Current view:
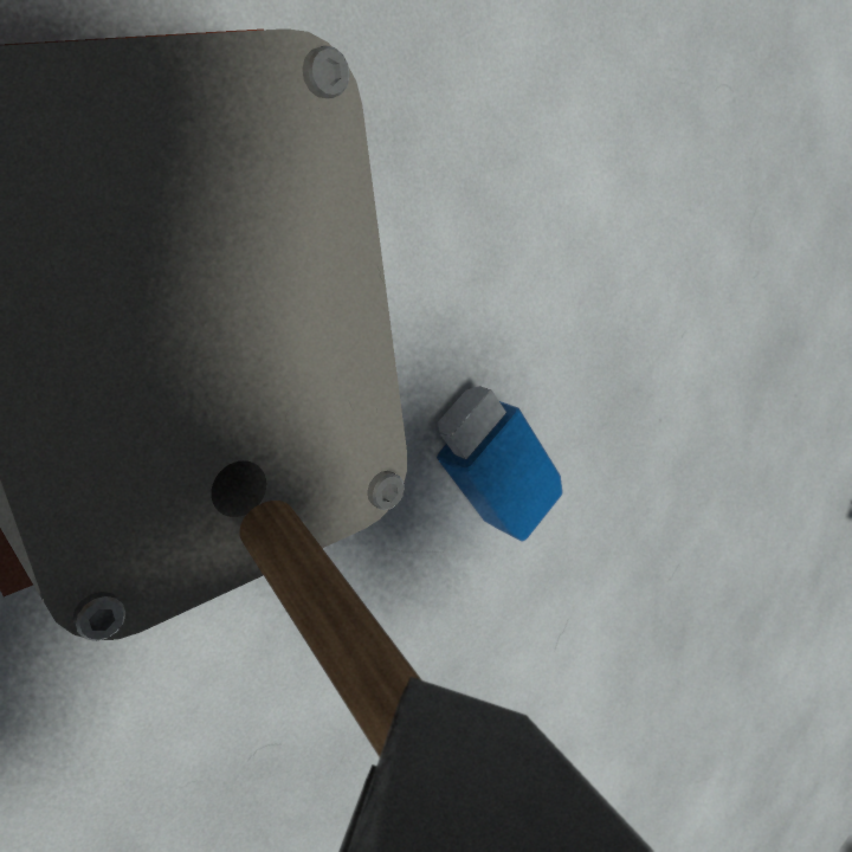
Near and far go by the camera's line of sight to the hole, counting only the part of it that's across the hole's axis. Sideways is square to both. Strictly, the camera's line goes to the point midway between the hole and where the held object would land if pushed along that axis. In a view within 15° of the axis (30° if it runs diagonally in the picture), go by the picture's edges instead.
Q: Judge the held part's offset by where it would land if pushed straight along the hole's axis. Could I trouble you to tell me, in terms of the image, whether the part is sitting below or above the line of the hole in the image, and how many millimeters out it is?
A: Below, 1.7 mm
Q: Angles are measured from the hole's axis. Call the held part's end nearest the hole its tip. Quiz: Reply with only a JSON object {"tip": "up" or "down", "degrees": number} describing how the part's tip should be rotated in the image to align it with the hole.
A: {"tip": "down", "degrees": 11.7}
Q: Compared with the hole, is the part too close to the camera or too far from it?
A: Too far
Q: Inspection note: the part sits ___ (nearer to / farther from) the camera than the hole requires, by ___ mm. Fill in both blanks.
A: Farther from, 2.4 mm
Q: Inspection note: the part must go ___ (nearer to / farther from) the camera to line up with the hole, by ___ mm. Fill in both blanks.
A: Nearer to, 2.4 mm
